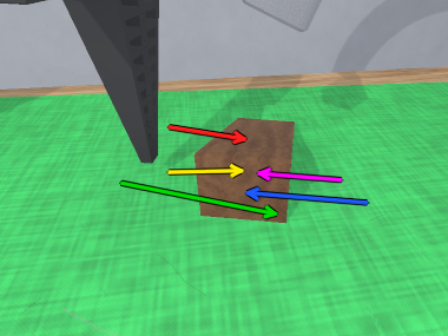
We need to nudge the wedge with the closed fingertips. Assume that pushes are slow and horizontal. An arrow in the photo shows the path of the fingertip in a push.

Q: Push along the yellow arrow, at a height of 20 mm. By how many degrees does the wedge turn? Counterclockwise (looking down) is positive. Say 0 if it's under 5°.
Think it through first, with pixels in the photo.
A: The push goes from (169, 172) to (241, 170).
In the photo, it goes mostly right.
The center of mass is at (253, 157). Projected to the push's height, it's at (253, 147).
The push's line passes below the center of mass.
Pushing right, below the center of mass, turns it counterclockwise.
Answer: 17
